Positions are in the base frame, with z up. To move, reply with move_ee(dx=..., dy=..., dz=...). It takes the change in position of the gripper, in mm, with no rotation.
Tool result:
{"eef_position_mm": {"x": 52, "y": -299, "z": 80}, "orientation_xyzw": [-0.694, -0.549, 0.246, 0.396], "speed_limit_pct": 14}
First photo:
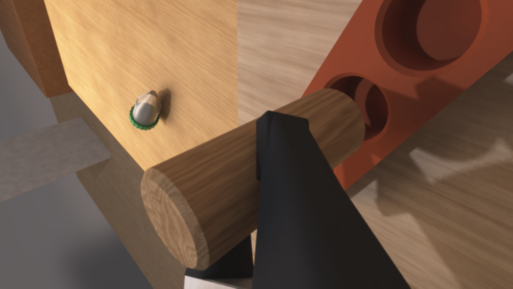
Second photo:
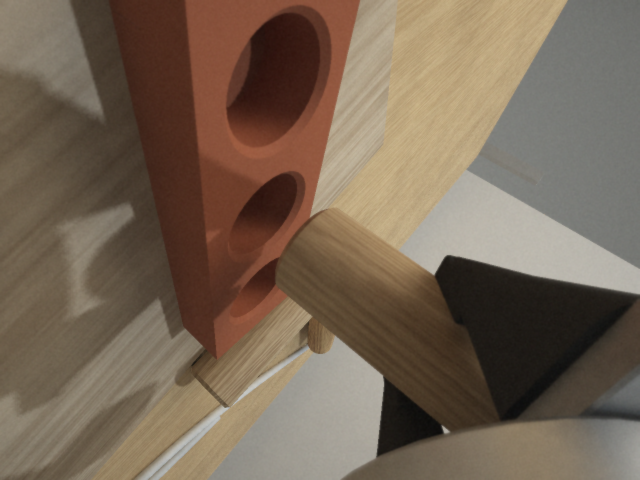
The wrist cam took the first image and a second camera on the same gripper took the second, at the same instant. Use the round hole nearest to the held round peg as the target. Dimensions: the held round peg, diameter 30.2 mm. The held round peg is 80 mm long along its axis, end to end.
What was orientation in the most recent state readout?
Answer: [-0.694, -0.549, 0.246, 0.396]

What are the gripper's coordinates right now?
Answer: {"x": 52, "y": -299, "z": 80}
